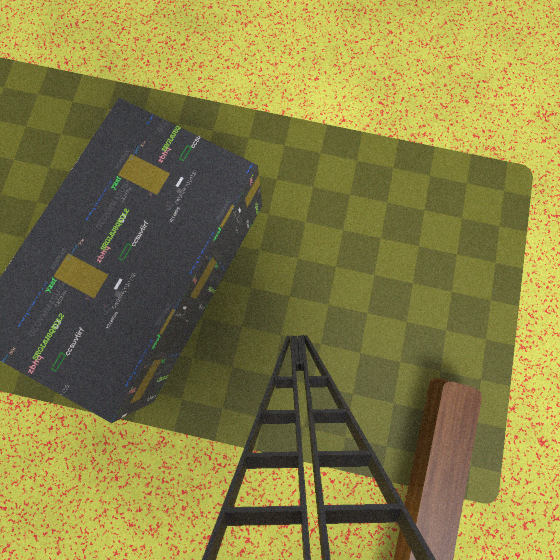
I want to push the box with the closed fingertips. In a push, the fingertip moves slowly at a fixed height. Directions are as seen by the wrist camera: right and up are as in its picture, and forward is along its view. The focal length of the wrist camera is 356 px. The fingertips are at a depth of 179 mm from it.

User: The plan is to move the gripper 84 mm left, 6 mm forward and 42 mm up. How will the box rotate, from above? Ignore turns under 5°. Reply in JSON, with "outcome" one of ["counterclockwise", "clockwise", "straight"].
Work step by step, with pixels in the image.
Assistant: The push goes from [297, 338] to [135, 256].
In the image, it goes mostly left.
The center of mass is at [137, 260]. Projected to the push's height, it's at [124, 253].
The push's line passes through the center of mass.
Pushing left, through the center of mass, slides it with almost no turn.
Answer: {"outcome": "straight"}

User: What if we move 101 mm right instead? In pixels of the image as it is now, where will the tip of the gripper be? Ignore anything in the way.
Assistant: [498, 338]

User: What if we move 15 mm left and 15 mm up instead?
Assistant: [266, 309]
